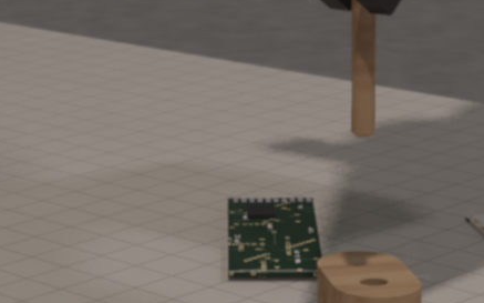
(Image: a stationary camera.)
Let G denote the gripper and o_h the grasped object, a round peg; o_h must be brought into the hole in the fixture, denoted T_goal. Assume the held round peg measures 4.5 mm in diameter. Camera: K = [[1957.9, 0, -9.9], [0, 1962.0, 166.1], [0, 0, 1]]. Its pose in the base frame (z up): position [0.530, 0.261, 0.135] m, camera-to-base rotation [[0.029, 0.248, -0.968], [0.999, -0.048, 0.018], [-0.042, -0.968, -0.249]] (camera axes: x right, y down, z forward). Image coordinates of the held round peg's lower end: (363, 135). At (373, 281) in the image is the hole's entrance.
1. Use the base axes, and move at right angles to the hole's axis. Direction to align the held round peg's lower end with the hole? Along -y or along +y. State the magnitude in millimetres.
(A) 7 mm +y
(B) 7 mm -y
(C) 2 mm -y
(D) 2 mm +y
D
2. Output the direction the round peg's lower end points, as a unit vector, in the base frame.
[0.00, 0.00, -1.00]
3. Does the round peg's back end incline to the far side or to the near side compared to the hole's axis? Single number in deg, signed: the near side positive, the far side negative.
0
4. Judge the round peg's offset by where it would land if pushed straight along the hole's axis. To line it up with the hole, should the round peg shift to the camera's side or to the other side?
the other side
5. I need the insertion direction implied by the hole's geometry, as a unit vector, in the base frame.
[0.00, 0.00, -1.00]
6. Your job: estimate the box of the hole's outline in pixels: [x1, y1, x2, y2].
[360, 277, 387, 285]
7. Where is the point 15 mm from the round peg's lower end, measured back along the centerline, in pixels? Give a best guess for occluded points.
(363, 58)
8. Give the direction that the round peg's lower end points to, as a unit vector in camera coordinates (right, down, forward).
[0.04, 0.97, 0.25]
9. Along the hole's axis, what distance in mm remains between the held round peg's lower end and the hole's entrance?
30 mm
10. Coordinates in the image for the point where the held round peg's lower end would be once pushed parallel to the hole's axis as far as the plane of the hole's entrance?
(362, 282)
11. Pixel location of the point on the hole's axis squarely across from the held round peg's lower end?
(374, 133)
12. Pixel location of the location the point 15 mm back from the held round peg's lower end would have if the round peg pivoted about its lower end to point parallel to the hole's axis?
(363, 58)
